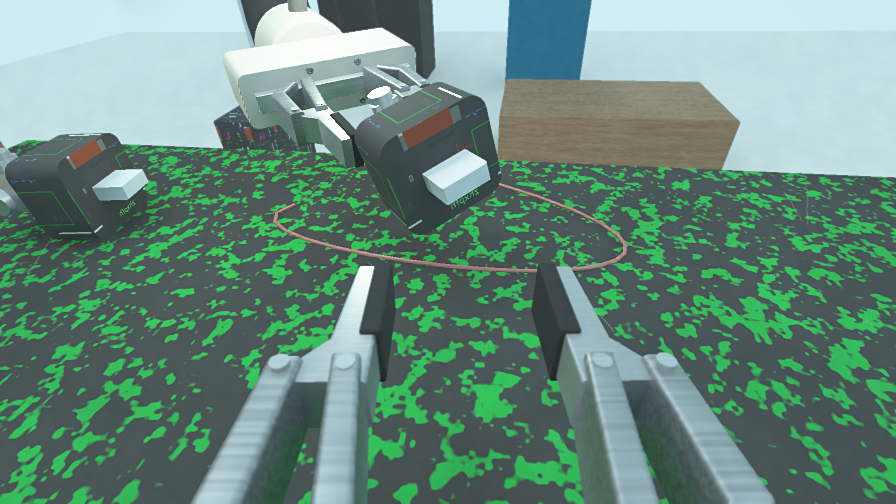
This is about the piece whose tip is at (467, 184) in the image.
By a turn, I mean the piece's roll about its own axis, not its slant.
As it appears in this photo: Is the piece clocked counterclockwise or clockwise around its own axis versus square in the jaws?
counterclockwise
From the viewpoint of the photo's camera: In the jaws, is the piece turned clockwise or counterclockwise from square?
counterclockwise
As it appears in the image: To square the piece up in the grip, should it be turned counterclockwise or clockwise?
clockwise
